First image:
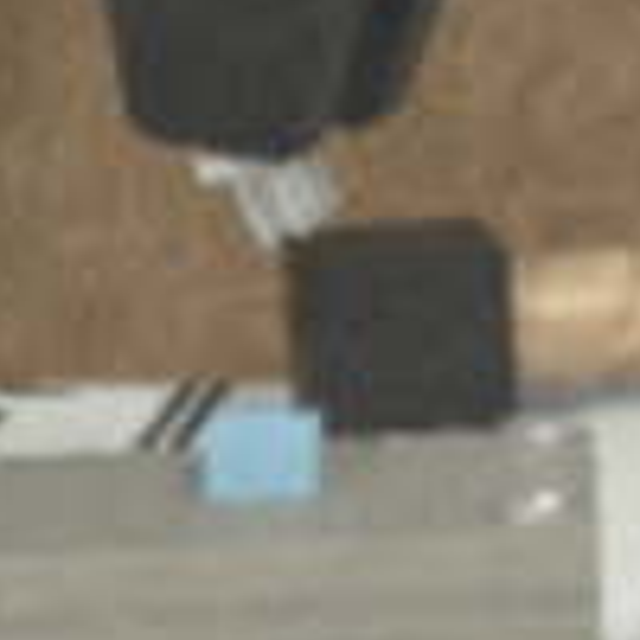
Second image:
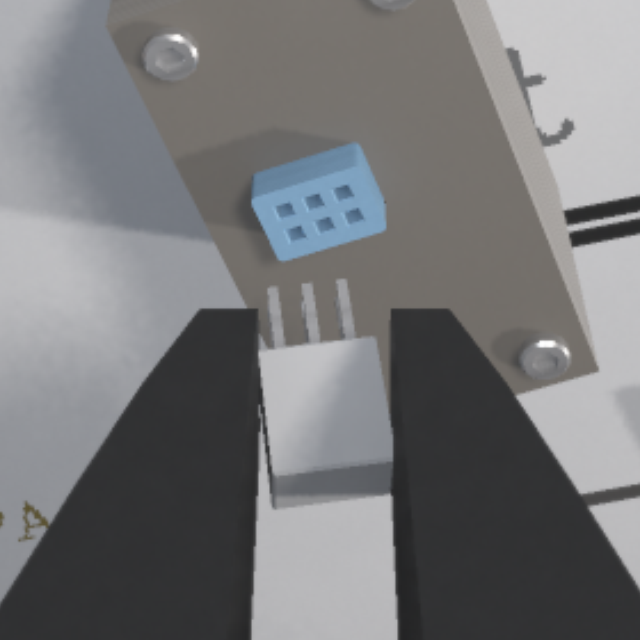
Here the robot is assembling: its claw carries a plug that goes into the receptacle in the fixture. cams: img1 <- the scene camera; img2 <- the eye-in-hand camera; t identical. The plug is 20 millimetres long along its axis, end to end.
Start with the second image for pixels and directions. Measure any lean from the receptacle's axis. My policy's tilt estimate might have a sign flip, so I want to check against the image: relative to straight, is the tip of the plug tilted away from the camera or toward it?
The tip is tilted toward the camera.

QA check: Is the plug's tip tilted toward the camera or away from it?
The tip is tilted 20° toward the camera.

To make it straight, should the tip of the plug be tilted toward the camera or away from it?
The tip should be tilted 20° away from the camera.

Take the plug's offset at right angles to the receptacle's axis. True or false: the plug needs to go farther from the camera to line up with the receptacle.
True

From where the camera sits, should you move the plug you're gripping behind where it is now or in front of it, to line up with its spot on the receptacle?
Behind

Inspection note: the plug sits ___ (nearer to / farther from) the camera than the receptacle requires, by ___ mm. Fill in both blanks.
Nearer to, 4.6 mm

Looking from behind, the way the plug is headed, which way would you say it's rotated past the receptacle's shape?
Clockwise.

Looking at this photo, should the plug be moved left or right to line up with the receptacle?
It should be moved right.

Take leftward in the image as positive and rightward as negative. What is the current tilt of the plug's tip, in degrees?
7°
